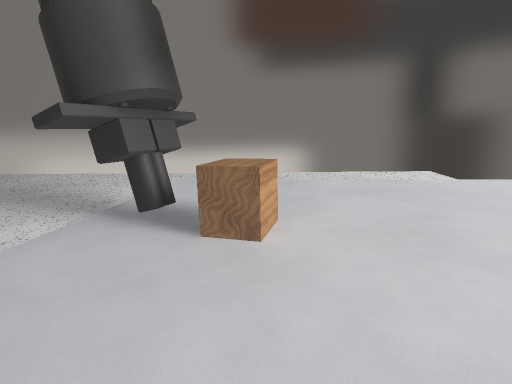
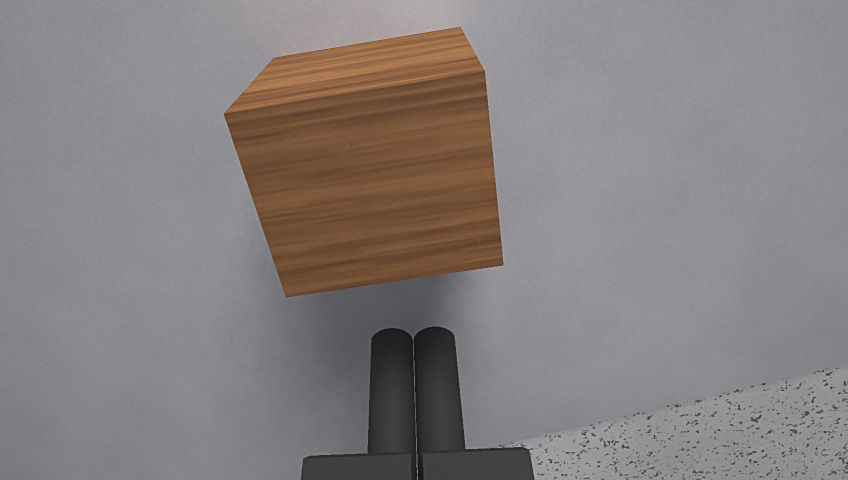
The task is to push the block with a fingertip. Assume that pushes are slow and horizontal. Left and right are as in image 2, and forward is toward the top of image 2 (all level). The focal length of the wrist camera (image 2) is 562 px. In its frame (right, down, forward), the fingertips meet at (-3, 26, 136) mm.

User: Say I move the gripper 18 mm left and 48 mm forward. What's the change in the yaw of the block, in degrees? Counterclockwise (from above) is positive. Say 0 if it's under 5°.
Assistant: -33
